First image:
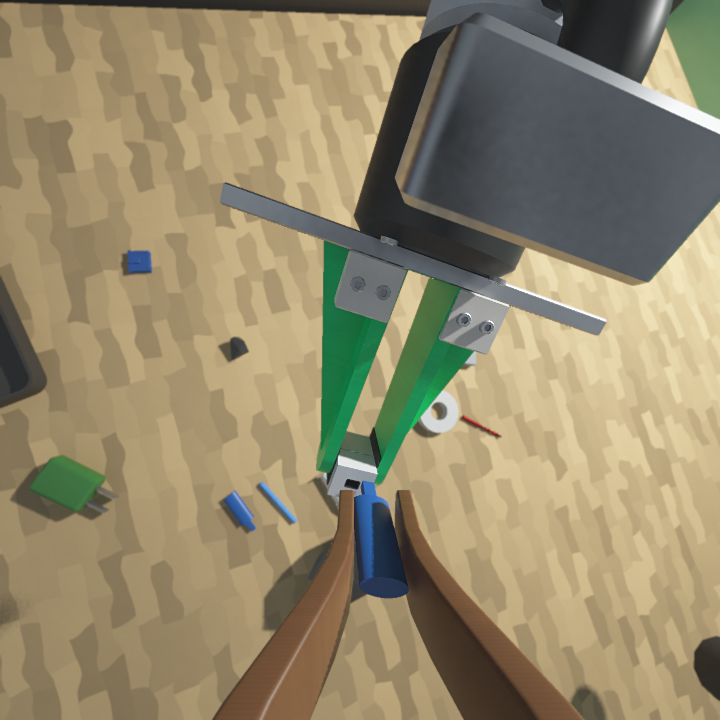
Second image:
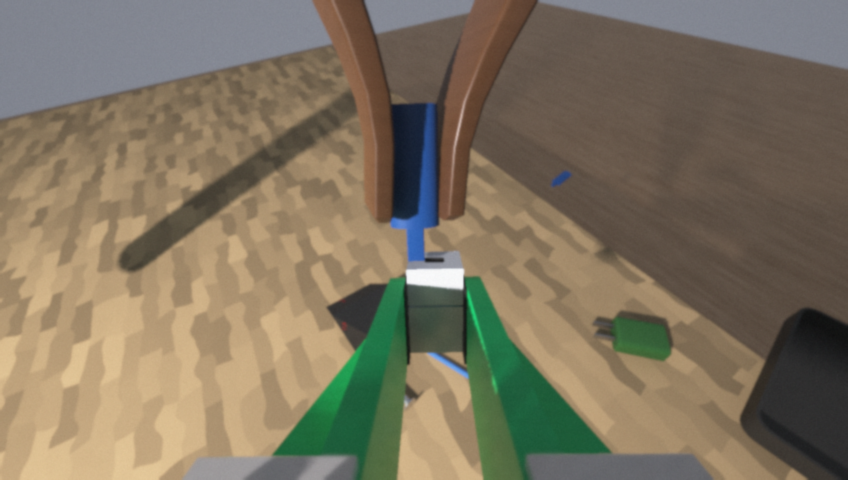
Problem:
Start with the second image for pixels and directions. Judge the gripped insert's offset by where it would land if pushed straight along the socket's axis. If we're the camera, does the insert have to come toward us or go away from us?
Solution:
away from us
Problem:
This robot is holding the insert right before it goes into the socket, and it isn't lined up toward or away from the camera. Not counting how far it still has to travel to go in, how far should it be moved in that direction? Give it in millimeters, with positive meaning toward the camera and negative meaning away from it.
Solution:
-2.1 mm
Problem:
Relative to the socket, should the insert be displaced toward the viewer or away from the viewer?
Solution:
Away from the viewer
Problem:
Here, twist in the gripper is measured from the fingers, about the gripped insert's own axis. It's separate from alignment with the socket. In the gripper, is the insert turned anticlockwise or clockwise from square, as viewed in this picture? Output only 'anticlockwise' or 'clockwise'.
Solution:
clockwise
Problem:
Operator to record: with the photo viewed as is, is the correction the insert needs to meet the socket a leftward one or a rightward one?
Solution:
Rightward
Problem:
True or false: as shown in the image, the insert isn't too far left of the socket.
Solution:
False
